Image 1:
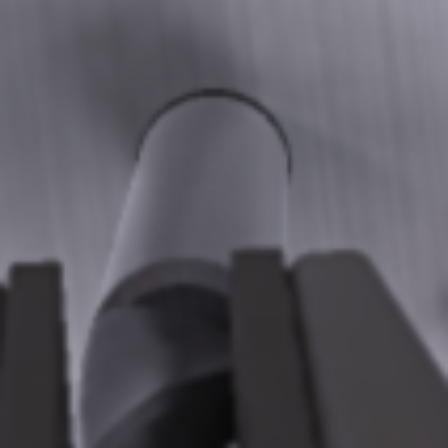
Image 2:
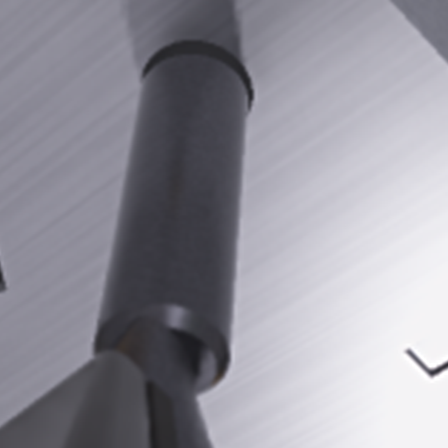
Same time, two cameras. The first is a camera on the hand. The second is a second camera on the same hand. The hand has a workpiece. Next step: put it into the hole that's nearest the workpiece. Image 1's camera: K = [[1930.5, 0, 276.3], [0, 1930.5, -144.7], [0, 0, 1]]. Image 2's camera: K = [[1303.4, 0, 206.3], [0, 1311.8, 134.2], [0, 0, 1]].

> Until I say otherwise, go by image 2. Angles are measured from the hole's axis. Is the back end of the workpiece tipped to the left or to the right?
right
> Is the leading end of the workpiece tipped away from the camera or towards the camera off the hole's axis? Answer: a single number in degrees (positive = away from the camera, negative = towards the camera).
-2
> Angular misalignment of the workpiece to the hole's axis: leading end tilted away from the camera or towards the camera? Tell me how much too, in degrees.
2 deg towards
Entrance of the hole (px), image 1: (213, 165)
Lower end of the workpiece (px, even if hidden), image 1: (214, 165)
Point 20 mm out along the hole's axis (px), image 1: (230, 251)
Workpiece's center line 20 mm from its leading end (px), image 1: (199, 263)
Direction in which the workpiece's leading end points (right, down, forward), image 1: [0.01, -0.13, 0.99]
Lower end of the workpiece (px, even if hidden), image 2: (194, 94)
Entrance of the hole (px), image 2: (196, 90)
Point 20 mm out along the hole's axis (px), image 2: (159, 217)
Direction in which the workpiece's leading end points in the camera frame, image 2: [0.07, -0.60, 0.80]
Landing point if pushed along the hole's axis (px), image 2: (195, 91)
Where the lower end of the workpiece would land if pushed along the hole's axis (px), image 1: (213, 163)
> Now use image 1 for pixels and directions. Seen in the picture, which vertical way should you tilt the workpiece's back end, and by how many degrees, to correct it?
Up, 2°
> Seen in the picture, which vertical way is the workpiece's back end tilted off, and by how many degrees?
Down, 2°
